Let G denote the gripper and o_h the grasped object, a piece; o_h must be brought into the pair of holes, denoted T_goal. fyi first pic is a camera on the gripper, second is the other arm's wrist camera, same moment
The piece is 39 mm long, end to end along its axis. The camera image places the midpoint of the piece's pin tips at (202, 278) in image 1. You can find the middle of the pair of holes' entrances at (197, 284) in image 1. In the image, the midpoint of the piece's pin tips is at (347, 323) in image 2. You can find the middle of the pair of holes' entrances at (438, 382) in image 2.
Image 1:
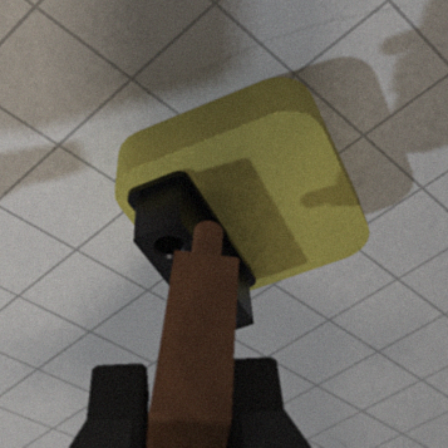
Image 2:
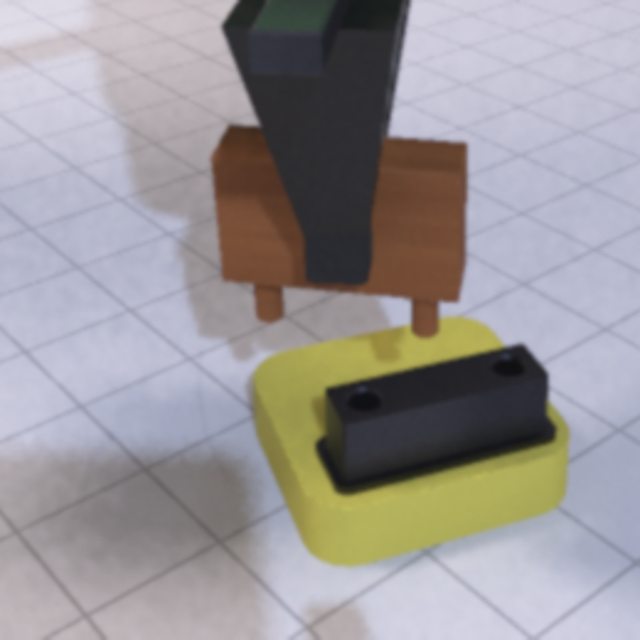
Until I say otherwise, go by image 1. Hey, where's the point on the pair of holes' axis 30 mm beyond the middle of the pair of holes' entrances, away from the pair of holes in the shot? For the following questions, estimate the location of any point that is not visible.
(203, 413)
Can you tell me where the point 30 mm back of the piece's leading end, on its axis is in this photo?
(186, 430)
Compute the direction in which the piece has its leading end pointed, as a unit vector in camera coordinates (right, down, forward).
[0.08, -0.54, 0.84]
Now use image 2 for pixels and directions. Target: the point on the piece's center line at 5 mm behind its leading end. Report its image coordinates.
(346, 302)
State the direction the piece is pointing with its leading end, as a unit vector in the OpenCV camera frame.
[0.00, 0.88, 0.48]
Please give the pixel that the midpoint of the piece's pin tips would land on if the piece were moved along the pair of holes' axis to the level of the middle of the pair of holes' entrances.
(348, 376)
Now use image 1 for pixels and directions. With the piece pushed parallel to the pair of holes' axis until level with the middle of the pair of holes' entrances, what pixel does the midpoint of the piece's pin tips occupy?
(199, 234)
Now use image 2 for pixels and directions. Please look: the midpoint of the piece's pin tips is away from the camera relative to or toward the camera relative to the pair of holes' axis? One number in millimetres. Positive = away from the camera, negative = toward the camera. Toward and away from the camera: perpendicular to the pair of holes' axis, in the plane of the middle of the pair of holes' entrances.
2.1
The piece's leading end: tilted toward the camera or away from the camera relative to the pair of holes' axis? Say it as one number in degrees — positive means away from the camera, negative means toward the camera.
8
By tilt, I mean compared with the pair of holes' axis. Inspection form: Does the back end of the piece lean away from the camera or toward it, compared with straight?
The back end leans 8° toward the camera.
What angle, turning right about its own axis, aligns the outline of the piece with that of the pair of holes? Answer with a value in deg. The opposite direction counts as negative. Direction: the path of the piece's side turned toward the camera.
30
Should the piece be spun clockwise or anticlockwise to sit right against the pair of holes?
anticlockwise
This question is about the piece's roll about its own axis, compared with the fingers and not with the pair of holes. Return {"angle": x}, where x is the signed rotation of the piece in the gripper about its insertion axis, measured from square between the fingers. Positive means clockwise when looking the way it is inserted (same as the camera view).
{"angle": 5}
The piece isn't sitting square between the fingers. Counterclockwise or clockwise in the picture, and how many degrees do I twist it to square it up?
Counterclockwise, 5°
